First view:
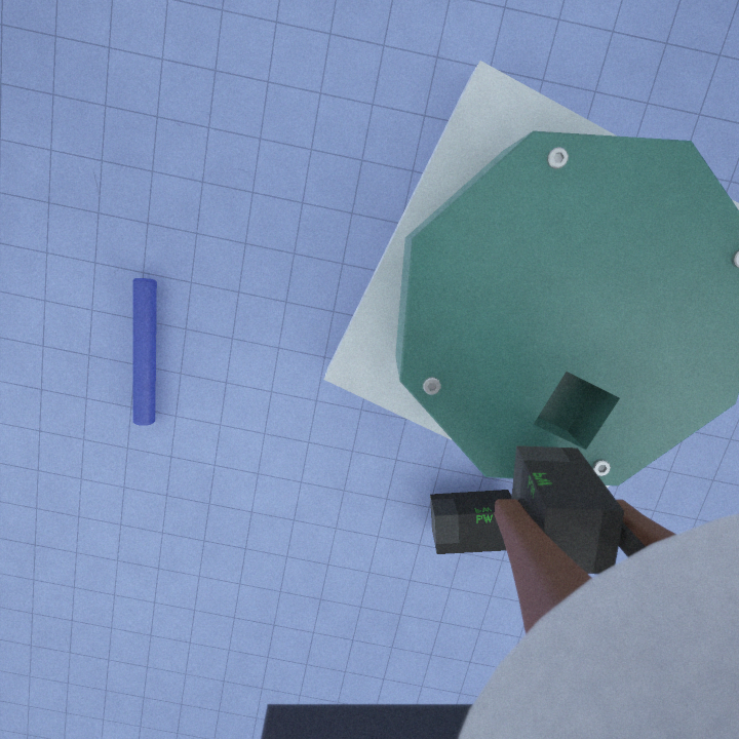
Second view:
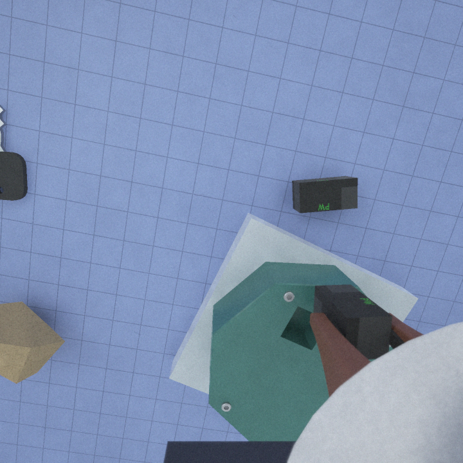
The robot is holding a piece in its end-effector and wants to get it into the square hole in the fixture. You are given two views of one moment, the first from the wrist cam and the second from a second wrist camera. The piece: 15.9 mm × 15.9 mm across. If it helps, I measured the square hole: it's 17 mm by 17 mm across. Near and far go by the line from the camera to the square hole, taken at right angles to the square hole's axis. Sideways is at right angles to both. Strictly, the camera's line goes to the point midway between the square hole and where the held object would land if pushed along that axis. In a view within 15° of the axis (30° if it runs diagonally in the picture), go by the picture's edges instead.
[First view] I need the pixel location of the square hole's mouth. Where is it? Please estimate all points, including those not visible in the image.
(576, 411)

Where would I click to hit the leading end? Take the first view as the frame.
(543, 473)

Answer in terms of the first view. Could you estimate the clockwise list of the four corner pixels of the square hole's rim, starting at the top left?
(566, 371), (620, 398), (586, 449), (533, 424)

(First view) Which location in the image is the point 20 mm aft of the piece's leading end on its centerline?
(566, 515)

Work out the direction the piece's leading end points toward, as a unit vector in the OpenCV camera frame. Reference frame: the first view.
[0.08, -0.29, 0.95]

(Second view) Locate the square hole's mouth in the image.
(305, 328)

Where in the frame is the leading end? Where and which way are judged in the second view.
(331, 302)

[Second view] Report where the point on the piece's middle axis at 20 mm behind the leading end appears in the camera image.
(353, 324)

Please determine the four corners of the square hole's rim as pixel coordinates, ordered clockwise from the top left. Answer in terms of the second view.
(297, 306), (329, 320), (311, 350), (280, 336)

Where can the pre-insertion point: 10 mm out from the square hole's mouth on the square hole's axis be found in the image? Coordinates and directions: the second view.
(311, 340)

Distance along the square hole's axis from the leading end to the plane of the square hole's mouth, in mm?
5.8 mm

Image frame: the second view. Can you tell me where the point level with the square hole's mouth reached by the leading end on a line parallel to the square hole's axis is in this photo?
(327, 296)

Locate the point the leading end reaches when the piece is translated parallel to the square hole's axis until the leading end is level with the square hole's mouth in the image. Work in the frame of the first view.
(537, 464)

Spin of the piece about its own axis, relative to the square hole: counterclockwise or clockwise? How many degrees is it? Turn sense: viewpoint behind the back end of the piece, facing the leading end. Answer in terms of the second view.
26.1 deg counterclockwise

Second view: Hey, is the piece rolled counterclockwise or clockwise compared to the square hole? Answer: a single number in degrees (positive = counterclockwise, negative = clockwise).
26.1

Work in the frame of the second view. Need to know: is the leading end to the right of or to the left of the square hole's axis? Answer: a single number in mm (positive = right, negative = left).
16.4

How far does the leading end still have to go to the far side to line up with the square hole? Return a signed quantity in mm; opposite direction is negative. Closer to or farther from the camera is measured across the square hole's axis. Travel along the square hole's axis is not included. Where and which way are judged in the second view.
8.3

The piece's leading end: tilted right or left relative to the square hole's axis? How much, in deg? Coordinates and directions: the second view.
3.8 deg left

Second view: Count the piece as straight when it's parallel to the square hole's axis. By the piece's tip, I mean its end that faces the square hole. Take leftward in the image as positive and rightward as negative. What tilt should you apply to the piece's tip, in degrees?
-3.8°
